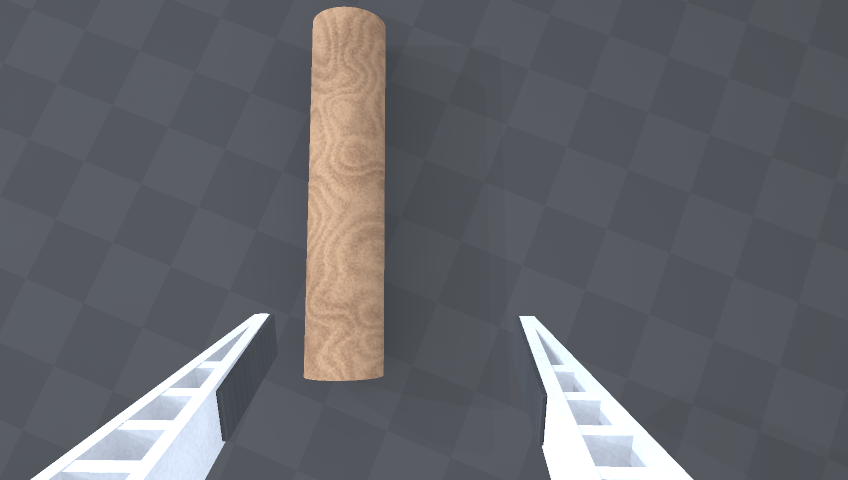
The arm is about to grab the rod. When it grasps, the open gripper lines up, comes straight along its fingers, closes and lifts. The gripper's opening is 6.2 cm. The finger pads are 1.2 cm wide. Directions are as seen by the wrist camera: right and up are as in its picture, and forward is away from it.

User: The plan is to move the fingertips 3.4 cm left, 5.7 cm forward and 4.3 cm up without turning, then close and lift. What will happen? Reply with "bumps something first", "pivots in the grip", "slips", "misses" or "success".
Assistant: success
